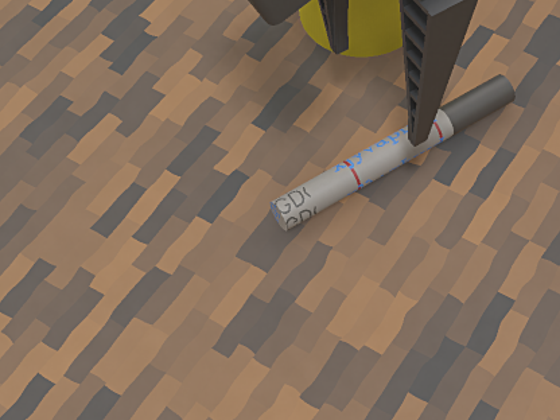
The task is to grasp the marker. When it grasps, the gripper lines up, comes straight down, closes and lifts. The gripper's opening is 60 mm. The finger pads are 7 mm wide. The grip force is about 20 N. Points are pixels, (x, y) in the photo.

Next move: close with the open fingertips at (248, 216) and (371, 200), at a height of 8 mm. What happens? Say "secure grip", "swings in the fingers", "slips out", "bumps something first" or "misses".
slips out
